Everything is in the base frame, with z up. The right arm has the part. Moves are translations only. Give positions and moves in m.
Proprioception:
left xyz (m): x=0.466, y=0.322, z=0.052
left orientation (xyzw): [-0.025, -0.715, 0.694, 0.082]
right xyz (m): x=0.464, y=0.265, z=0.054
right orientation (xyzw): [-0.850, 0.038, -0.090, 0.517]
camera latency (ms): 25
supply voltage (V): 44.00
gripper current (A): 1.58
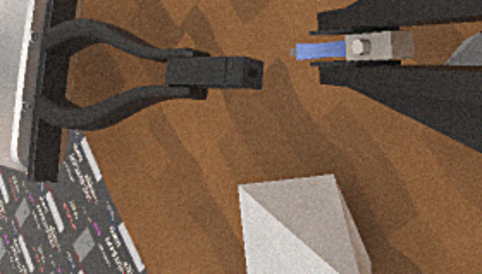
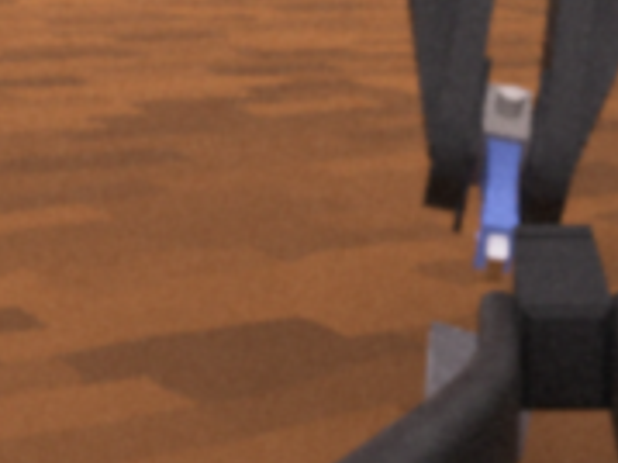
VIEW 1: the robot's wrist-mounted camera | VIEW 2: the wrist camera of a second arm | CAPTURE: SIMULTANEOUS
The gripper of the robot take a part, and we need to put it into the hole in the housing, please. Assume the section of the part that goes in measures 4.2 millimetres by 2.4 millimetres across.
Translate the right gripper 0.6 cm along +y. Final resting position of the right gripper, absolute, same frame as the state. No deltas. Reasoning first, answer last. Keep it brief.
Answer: Now at x=0.464, y=0.265, z=0.054
Move by x=0.000, y=0.006, z=0.000
x: 0.464 + 0.000 = 0.464
y: 0.265 + 0.006 = 0.271
z: 0.054 + 0.000 = 0.054
=> x=0.464, y=0.271, z=0.054
